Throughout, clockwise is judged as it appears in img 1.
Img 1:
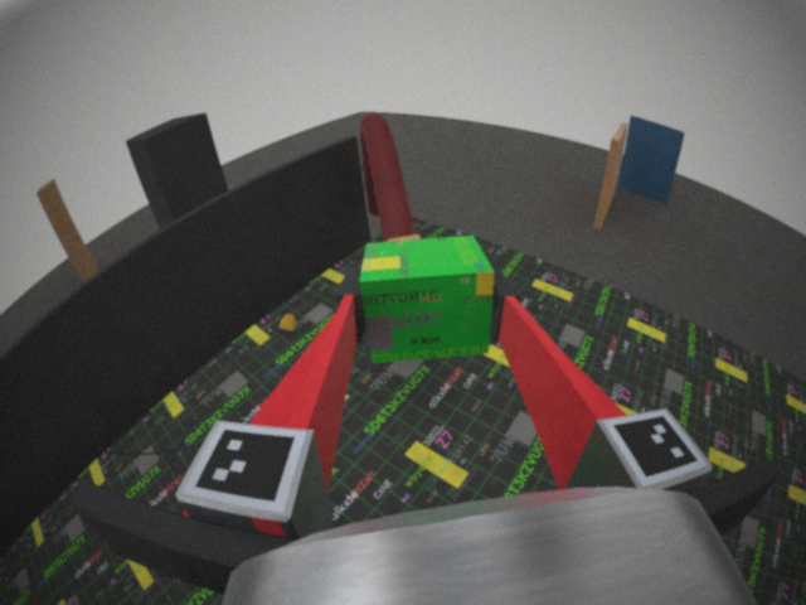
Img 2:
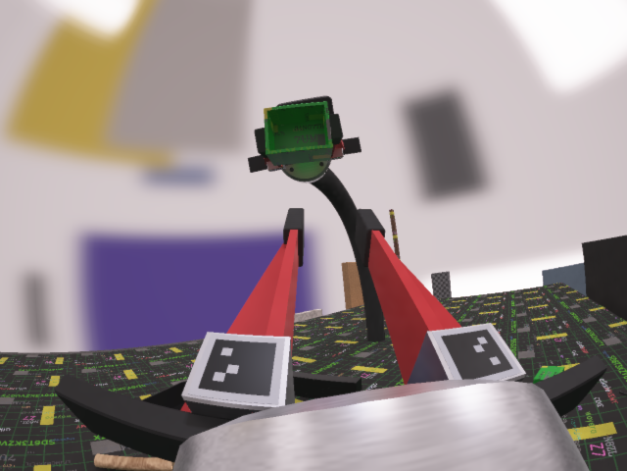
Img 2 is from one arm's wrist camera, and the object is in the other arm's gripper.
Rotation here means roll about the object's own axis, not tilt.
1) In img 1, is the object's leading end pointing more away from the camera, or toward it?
away
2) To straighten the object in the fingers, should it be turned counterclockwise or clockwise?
clockwise
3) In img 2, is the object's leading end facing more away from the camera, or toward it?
toward
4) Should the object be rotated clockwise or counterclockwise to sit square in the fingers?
clockwise
